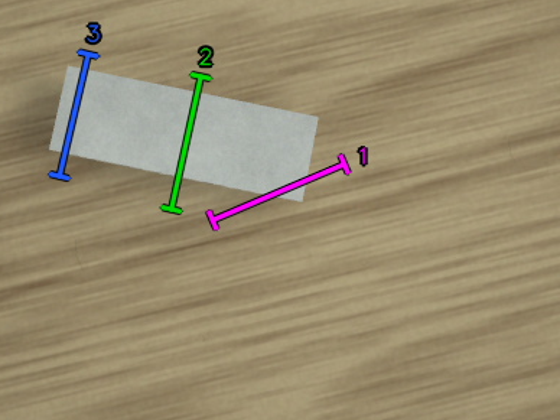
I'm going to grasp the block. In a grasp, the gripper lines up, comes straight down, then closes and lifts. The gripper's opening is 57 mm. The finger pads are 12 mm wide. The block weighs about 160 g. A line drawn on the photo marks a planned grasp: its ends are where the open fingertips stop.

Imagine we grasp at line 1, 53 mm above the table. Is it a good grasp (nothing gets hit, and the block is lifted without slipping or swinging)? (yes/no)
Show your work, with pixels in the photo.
Open fingertips: [212, 220] and [344, 164]
Way in: clear.
Between the pads: nothing. They close 5 mm short of it.
Answer: no
